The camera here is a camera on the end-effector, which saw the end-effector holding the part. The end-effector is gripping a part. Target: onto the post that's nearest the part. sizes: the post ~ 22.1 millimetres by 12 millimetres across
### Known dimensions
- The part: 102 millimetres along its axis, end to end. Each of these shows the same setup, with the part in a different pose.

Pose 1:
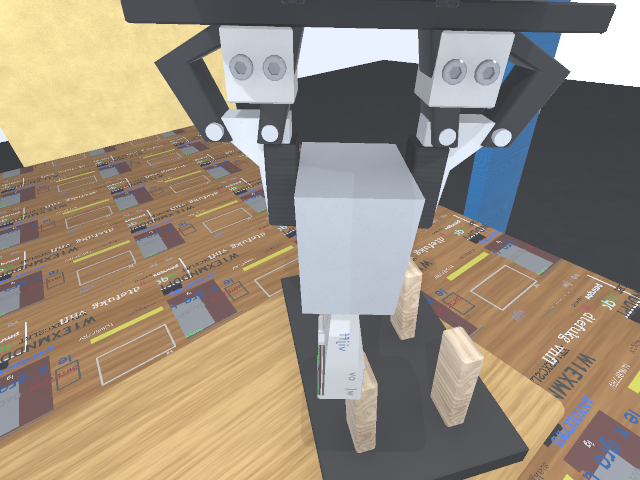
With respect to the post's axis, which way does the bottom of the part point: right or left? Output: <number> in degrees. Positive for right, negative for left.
-5.2
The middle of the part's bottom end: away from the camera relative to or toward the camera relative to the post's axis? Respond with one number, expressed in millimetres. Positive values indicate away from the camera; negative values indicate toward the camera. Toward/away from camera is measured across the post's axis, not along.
-7
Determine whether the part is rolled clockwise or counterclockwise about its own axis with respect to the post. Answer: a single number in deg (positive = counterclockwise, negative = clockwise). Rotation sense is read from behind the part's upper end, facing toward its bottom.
-13.4
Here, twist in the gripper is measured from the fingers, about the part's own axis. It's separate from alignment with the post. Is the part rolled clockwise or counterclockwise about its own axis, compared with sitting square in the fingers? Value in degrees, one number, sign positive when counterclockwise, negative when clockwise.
0.0
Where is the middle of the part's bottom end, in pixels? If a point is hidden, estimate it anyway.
(337, 370)
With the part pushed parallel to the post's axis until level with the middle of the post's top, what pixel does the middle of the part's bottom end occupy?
(338, 381)
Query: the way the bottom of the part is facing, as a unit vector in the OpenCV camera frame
[-0.02, 0.83, 0.56]

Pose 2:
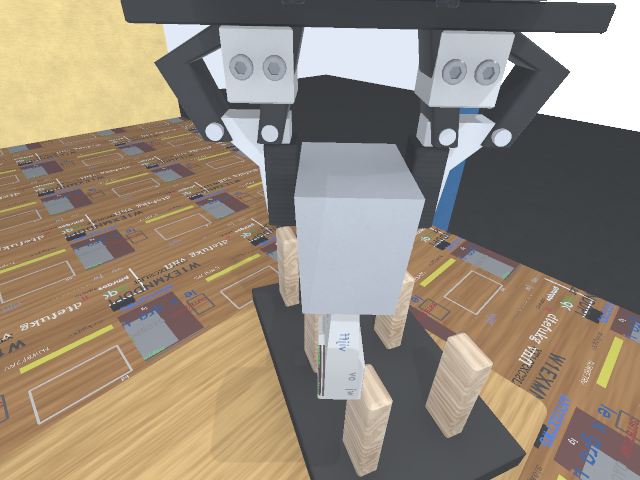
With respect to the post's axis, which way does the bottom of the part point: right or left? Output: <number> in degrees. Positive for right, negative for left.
0.0
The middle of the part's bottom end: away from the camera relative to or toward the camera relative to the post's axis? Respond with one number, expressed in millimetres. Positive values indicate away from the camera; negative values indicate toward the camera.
3
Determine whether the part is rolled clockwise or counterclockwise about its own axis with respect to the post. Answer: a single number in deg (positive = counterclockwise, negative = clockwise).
-21.3
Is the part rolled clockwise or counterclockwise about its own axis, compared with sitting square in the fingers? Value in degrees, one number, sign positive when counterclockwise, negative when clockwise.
0.0
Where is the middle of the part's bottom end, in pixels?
(337, 370)
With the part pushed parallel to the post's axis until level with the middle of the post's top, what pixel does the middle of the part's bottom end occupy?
(337, 370)
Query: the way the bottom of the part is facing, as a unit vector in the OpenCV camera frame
[-0.02, 0.83, 0.56]

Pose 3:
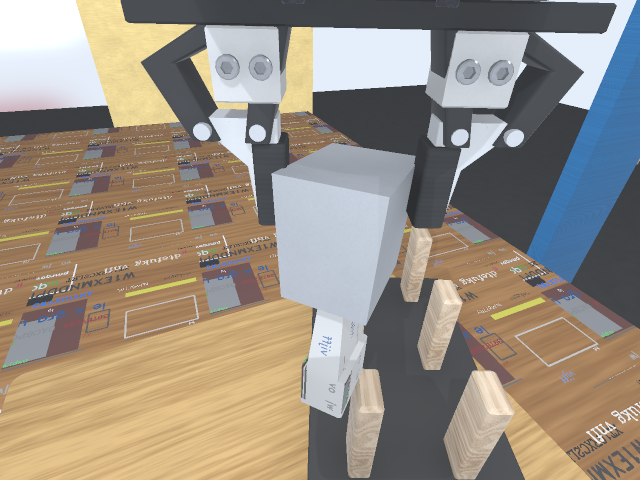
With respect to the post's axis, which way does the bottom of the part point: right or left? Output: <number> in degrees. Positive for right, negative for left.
-0.8
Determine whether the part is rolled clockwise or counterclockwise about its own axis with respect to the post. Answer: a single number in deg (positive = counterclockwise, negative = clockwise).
-24.5
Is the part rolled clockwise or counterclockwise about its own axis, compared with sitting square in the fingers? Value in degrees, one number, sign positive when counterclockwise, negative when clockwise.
-24.4
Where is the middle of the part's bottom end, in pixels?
(332, 384)
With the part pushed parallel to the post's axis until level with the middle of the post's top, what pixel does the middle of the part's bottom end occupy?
(332, 386)
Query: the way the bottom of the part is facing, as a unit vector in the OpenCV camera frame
[-0.05, 0.88, 0.48]

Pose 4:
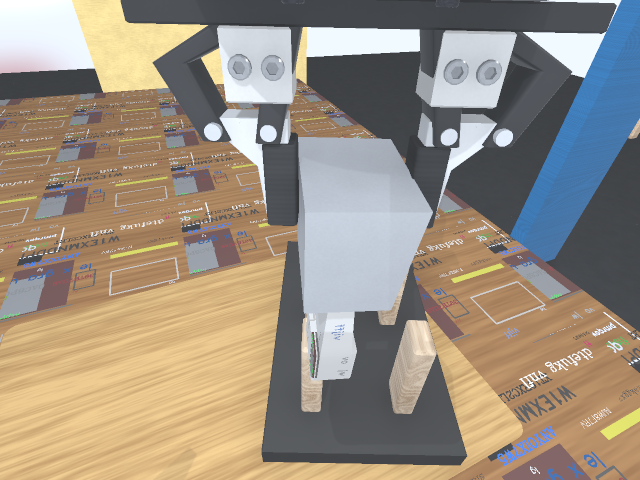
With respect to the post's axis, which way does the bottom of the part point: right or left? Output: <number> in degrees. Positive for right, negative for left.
-2.3
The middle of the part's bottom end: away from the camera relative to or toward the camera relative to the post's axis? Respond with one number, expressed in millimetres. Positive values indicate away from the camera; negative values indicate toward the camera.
-12
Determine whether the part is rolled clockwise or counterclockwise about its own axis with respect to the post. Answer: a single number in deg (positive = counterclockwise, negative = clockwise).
6.4
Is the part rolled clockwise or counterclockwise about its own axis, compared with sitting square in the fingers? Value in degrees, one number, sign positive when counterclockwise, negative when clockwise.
6.3
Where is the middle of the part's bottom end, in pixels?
(327, 351)
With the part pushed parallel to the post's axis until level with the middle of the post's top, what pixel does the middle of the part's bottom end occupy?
(327, 352)
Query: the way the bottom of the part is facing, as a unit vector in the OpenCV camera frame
[-0.07, 0.75, 0.65]

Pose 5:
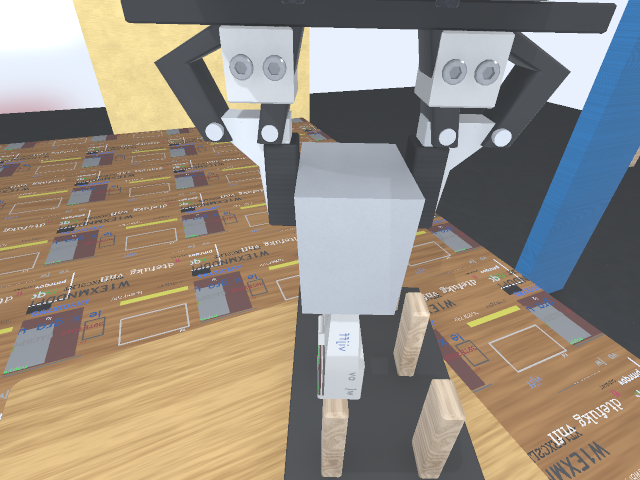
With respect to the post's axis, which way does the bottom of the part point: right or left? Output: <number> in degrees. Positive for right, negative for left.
0.0
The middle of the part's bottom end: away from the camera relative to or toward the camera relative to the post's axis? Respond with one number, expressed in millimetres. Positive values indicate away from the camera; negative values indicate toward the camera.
0
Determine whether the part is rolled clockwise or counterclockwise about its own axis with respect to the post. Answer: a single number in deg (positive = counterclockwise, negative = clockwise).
0.0
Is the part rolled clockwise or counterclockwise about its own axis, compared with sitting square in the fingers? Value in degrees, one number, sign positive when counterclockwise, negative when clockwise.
0.0
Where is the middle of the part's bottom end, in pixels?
(337, 370)
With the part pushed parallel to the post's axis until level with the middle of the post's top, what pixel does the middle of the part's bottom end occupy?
(335, 394)
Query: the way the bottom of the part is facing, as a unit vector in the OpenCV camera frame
[-0.02, 0.83, 0.56]

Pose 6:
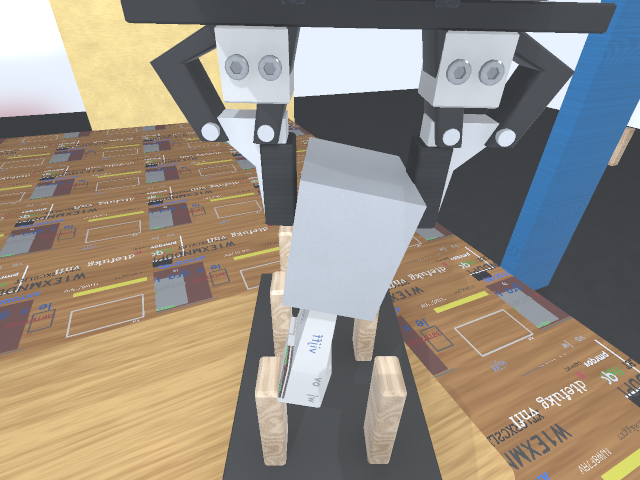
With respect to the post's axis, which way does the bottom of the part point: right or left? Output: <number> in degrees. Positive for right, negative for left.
-10.9
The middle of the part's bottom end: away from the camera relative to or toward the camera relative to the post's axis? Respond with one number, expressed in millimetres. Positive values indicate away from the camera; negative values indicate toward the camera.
-5
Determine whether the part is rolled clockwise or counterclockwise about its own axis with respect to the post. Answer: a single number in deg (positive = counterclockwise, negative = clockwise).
-3.1
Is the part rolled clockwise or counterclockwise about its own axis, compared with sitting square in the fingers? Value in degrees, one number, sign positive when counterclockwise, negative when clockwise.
-1.5
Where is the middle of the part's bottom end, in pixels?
(301, 376)
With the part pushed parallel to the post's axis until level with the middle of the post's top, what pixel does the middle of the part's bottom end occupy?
(301, 379)
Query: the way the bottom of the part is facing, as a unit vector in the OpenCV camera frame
[-0.20, 0.84, 0.50]

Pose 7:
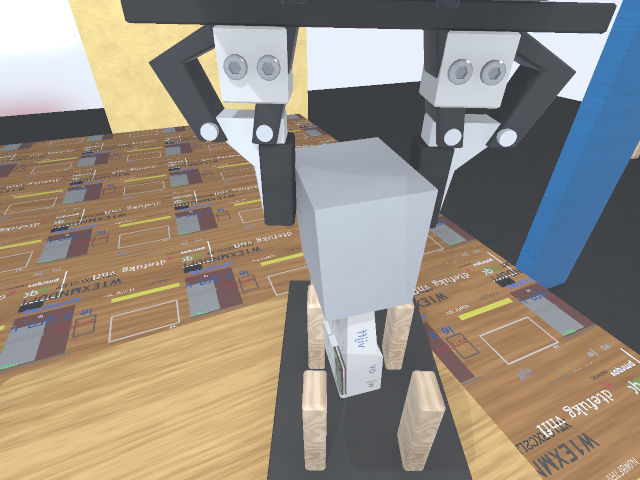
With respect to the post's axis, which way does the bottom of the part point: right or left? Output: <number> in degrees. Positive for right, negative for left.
2.8
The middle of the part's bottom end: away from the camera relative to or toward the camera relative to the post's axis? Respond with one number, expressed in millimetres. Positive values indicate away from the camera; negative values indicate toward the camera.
2
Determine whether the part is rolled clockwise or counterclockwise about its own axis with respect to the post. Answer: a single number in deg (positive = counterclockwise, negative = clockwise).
13.7
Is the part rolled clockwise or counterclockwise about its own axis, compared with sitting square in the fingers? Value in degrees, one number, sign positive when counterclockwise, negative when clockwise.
13.8
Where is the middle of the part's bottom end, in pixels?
(351, 366)
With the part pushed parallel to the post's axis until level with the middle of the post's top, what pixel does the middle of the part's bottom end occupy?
(349, 385)
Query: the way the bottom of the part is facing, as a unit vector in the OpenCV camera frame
[0.05, 0.81, 0.58]

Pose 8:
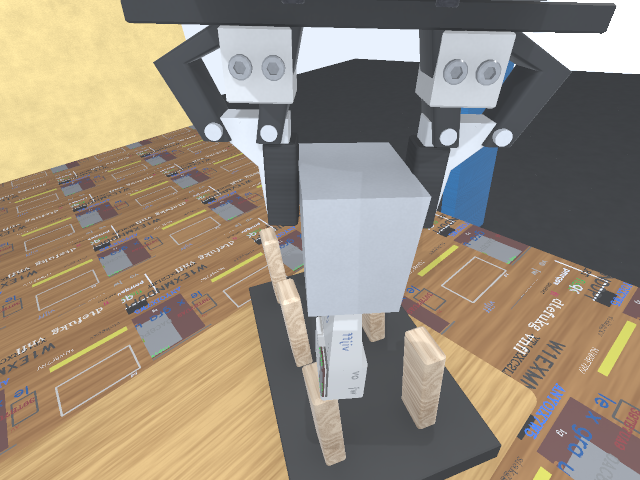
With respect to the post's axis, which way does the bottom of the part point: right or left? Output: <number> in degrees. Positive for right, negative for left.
-7.4
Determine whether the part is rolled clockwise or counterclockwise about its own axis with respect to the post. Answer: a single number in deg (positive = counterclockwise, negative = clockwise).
-12.1
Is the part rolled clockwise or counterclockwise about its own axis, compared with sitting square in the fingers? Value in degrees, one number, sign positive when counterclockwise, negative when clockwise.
5.5
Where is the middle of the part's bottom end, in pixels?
(337, 370)
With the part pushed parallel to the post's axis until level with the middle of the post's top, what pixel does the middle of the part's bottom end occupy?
(338, 375)
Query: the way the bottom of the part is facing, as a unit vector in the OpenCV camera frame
[-0.02, 0.83, 0.56]
